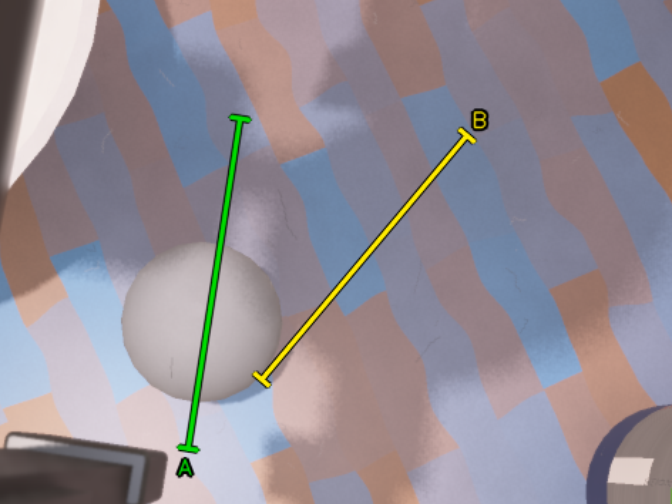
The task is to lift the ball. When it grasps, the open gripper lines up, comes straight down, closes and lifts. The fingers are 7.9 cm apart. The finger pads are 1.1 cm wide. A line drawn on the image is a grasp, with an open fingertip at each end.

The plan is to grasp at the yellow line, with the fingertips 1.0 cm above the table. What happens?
A finger hits the ball on the way in.
